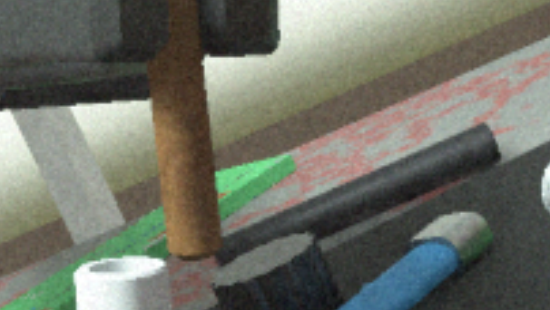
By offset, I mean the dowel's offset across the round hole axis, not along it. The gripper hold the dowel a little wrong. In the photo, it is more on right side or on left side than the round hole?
Right side
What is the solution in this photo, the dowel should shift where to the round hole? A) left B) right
A
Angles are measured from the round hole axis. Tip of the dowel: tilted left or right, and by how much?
Right by 3°
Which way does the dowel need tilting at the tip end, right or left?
Left
